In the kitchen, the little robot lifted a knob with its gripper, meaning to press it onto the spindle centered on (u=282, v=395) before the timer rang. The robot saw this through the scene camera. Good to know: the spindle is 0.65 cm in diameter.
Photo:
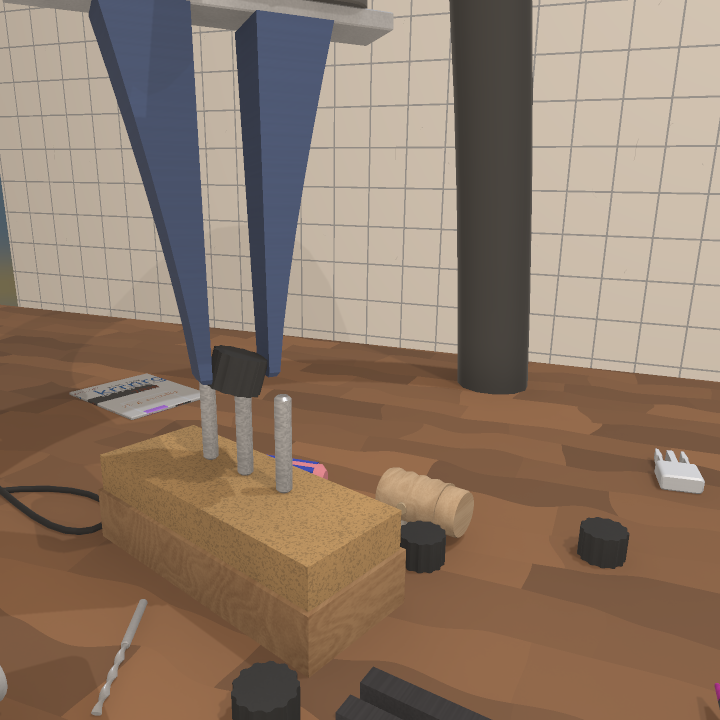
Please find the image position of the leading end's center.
[232, 388]
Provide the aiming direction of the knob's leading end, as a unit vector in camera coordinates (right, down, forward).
[-0.27, 0.95, 0.16]
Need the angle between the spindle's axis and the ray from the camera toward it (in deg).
71°
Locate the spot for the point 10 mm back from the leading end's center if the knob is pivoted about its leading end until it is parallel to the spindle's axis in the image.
[231, 362]
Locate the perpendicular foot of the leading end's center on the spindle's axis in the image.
[282, 384]
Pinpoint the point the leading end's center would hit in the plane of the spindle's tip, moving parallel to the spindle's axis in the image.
[233, 399]
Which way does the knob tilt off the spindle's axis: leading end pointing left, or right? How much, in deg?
Left, 16°
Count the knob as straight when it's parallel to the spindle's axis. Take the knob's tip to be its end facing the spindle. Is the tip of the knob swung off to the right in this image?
No.
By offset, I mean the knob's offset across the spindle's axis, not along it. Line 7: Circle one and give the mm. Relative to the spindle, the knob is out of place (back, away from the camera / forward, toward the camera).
Forward, toward the camera, 2.3 mm
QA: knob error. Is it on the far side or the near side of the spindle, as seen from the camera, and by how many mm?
Near side, 2.3 mm
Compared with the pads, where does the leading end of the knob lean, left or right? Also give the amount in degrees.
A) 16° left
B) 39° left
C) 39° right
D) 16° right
A
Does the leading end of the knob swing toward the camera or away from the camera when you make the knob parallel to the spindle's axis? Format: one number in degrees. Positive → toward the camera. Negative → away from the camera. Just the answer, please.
-4
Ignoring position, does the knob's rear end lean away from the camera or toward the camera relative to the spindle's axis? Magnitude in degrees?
Away, 4°
